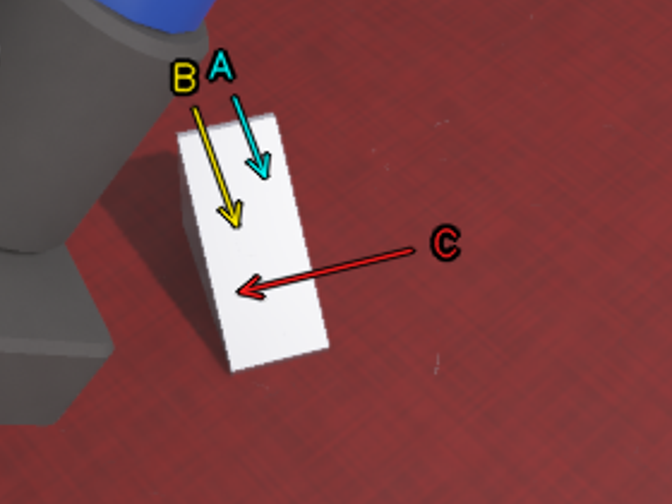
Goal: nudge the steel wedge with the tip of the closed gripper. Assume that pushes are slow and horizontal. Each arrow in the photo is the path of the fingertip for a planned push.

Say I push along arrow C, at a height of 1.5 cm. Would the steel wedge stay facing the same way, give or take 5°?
No

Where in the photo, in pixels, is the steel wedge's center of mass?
[244, 234]

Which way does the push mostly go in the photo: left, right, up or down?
left

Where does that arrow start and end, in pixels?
From [411, 250] to [240, 291]
